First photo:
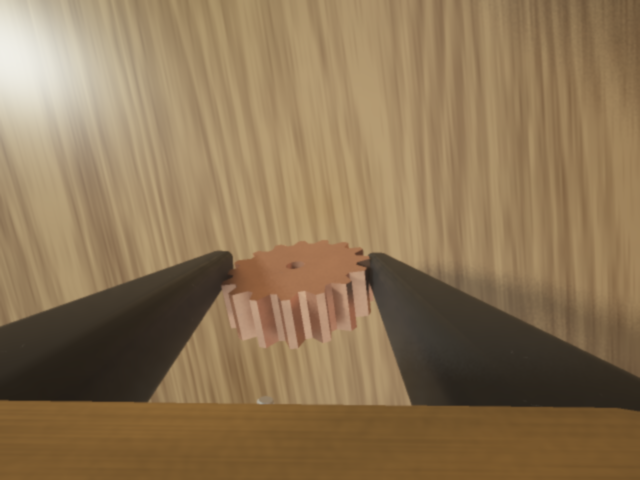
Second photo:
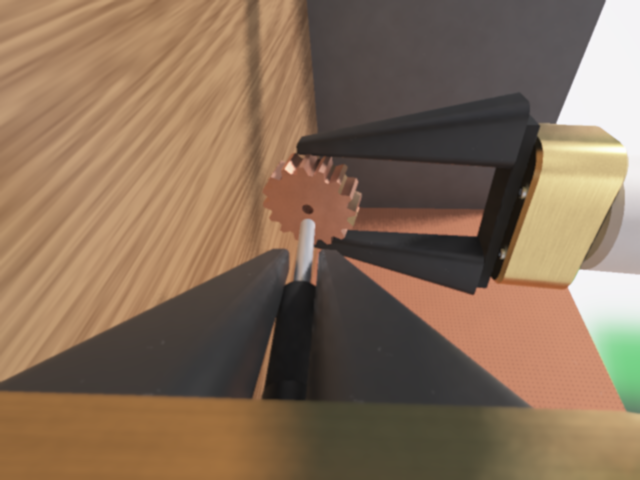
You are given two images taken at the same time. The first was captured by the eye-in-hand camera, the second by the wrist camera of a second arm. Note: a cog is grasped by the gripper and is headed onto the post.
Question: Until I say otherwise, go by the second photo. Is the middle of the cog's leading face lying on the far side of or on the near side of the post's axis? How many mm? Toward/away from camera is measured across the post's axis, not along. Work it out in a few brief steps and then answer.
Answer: The second photo: leading end at [307, 209], post at [307, 224]
The first photo: leading end at [301, 305], post at [265, 399]
Let g be the gap along the axis, d the offset away from the second photo's camera, and s the offset to the right in the second photo
s ≈ -0.8 mm
In the second photo it looks 7.7 mm out along the axis: 0.51 g - 0.86 d = 7.7
In the first photo it looks 30.1 mm out along the axis: 0.88 g - 0.47 s = 30.1
Solving: g = 33.8 mm, d = 11.1 mm
Answer: far side, 11.1 mm
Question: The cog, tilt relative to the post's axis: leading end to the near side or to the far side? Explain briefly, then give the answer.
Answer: Leading end at [307, 209]
10 mm back along its center line: [313, 197]
If it were straight, that would be at [308, 200]
The difference has a component of 3.5 px to the near side
At about 1.67 px/mm, that's 3.5 / 1.67 = 2.1 mm
Its rear end leans asin(2.1 / 10) = 12° that way, so its leading end points to the far side
Answer: far side
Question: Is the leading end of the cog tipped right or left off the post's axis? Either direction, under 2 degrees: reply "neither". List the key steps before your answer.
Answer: Leading end at [307, 209]
10 mm back along its center line: [313, 197]
If it were straight, that would be at [308, 200]
The difference has a component of 4.1 px right
At about 1.87 px/mm, that's 4.1 / 1.87 = 2.2 mm
Its rear end leans asin(2.2 / 10) = 13° that way, so its leading end points left
Answer: left
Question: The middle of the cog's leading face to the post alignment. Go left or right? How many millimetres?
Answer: right, 0.8 mm
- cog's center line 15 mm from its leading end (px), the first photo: [295, 266]
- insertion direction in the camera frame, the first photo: [-0.05, 1.00, 0.07]
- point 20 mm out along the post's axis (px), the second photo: [309, 202]
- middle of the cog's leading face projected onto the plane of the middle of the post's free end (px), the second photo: [303, 246]
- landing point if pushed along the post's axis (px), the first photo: [297, 398]
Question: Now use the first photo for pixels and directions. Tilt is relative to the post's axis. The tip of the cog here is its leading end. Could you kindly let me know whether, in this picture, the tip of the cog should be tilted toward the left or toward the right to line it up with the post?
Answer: The tip should be tilted toward the left.
